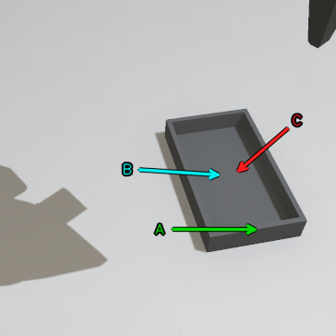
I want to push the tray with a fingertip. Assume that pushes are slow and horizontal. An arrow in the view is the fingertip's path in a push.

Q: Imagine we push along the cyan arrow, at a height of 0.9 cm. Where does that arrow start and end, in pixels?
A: From [139, 169] to [217, 174]

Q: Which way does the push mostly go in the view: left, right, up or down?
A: right

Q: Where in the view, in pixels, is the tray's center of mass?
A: [227, 176]

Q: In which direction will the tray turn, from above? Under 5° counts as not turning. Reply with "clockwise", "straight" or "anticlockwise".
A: straight
